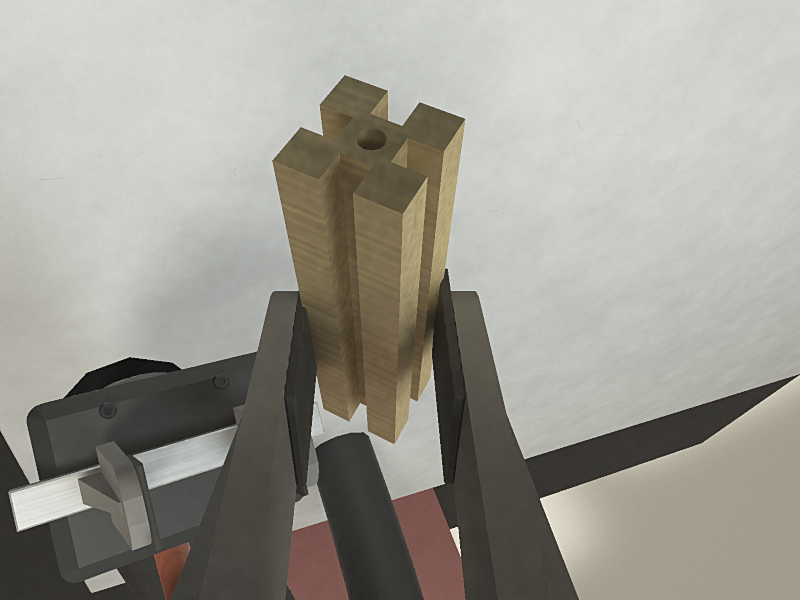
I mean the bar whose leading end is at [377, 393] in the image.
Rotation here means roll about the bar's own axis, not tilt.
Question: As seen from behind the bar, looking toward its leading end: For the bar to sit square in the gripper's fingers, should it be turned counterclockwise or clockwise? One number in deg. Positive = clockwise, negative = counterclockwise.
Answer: -28
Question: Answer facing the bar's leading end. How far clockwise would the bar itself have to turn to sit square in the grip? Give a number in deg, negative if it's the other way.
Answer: 28
